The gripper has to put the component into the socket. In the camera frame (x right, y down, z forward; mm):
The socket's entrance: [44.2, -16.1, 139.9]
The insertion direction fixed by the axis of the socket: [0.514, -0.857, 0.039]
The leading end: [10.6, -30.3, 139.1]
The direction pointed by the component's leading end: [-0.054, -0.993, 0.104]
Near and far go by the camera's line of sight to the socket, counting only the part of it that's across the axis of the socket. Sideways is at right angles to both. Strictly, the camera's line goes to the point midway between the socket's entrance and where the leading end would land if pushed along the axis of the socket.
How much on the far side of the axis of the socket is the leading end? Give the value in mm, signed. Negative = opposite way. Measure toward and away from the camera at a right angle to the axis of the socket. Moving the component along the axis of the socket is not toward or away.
-3.6
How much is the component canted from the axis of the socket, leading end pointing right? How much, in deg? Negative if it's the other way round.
-34
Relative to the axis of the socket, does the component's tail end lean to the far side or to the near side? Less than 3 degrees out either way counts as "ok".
ok
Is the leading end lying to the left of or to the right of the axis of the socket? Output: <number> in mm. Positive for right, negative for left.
-36.0
